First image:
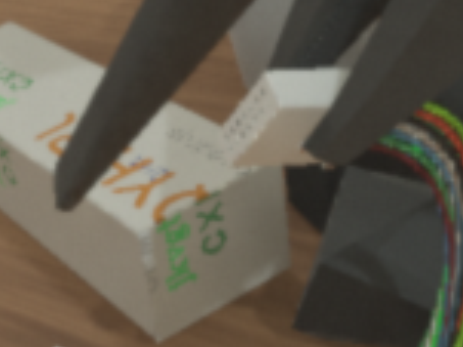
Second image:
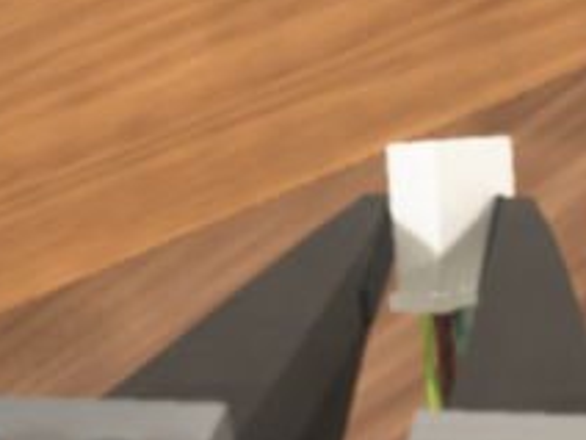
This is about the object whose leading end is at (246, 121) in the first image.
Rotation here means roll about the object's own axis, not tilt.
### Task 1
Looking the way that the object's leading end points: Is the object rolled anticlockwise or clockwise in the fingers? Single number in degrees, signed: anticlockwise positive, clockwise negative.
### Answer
+28
